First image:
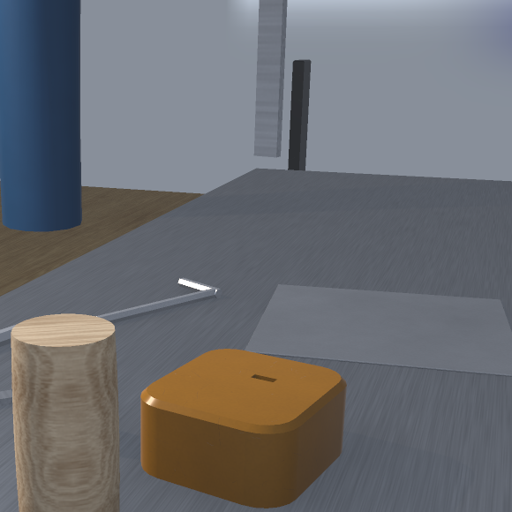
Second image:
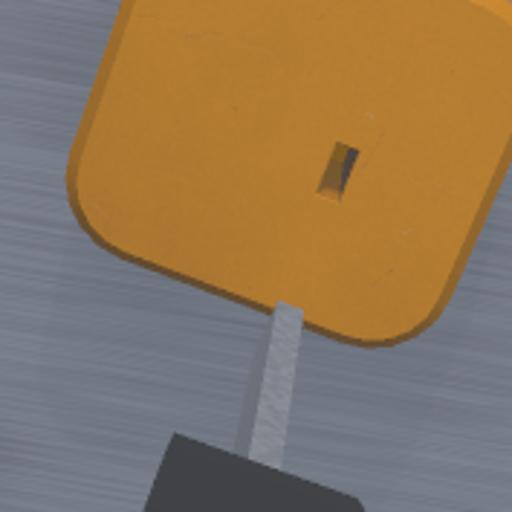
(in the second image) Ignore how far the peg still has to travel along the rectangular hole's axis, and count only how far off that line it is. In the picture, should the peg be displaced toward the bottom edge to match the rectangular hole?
Yes
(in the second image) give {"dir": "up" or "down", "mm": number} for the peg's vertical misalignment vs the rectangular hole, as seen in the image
{"dir": "up", "mm": 1.4}
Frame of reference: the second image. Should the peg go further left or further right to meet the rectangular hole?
right
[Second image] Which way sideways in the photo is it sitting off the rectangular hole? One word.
left
